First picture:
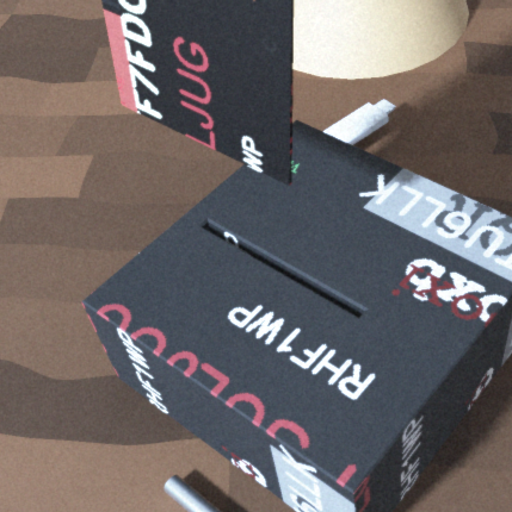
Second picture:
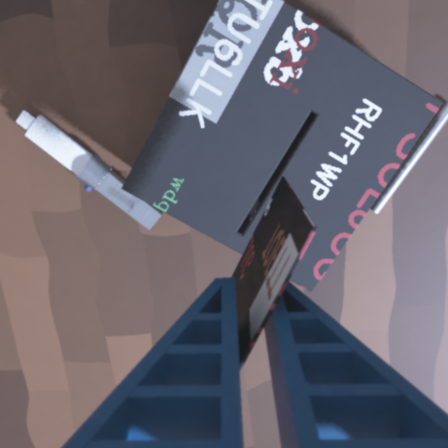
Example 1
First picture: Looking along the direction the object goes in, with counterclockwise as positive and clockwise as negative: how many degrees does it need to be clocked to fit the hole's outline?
-5°
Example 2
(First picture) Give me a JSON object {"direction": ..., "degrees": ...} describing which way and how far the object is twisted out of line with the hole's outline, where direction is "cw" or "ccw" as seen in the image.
{"direction": "ccw", "degrees": 5}
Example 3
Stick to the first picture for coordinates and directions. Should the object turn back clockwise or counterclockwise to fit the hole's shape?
clockwise
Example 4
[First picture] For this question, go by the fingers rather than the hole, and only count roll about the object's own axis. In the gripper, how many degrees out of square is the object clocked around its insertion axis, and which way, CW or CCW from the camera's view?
26° CW
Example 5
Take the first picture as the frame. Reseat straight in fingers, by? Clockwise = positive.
-26°
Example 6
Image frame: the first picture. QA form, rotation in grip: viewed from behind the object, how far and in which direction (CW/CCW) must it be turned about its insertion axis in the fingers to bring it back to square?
26° CCW
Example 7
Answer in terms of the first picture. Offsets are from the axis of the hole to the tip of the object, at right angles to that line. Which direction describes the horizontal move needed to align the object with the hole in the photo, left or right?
Right
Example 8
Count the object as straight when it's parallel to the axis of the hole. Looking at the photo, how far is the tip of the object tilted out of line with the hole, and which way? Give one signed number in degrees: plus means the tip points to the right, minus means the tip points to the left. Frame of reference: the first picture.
-6°
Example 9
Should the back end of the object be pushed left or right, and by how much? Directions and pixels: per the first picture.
Left, 6°
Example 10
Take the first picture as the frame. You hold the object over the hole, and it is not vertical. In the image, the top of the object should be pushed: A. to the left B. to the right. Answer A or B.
A
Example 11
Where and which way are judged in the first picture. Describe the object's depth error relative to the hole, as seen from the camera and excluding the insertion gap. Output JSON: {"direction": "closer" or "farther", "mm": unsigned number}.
{"direction": "farther", "mm": 17.3}
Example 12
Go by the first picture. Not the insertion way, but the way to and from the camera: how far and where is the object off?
17.3 mm too far from the camera
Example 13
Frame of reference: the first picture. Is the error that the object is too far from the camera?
Yes
